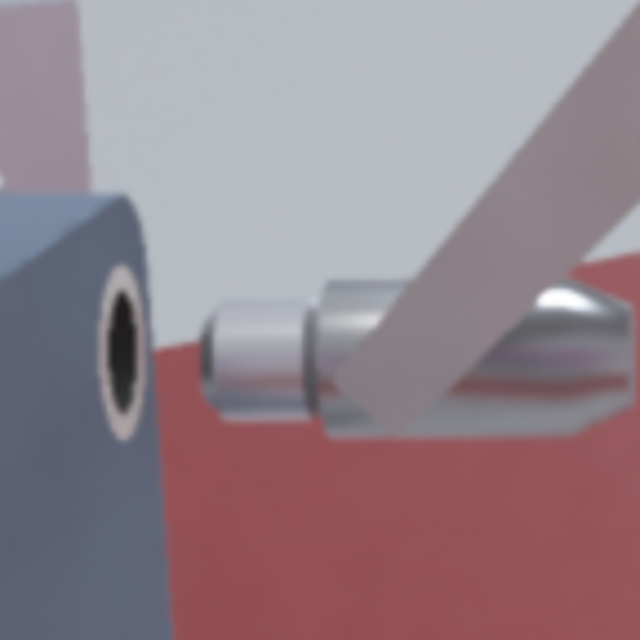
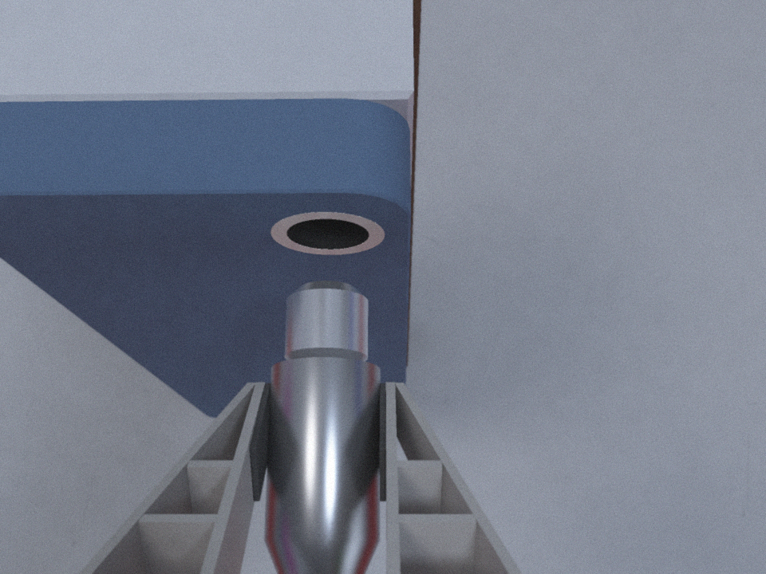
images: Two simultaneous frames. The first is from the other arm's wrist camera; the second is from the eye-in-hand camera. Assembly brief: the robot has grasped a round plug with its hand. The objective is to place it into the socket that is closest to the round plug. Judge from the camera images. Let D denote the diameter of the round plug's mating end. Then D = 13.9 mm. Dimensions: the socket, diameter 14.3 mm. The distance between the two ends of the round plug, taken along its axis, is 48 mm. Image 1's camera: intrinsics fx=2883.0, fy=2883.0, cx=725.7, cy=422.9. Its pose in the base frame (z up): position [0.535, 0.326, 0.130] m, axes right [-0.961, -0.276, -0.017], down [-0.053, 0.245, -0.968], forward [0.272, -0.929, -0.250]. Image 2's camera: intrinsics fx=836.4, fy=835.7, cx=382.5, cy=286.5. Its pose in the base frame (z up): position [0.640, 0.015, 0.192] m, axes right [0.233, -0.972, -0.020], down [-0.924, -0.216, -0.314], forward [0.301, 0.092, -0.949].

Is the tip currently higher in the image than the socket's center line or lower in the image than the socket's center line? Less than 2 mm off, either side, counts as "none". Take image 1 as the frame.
none
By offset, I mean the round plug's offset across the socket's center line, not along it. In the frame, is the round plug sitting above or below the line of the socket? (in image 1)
Below
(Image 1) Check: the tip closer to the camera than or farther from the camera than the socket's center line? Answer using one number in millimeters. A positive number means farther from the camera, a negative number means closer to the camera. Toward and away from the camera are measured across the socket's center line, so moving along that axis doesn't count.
0
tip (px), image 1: (208, 359)
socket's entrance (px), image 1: (122, 352)
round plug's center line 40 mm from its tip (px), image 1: (560, 357)
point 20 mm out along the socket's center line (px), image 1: (297, 351)
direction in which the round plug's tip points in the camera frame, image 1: [-1.00, 0.01, 0.05]
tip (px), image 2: (327, 289)
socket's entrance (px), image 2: (328, 234)
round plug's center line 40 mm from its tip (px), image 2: (322, 533)
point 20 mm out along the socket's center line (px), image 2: (325, 346)
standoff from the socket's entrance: 10 mm
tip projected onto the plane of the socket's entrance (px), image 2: (328, 236)
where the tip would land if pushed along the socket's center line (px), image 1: (123, 360)
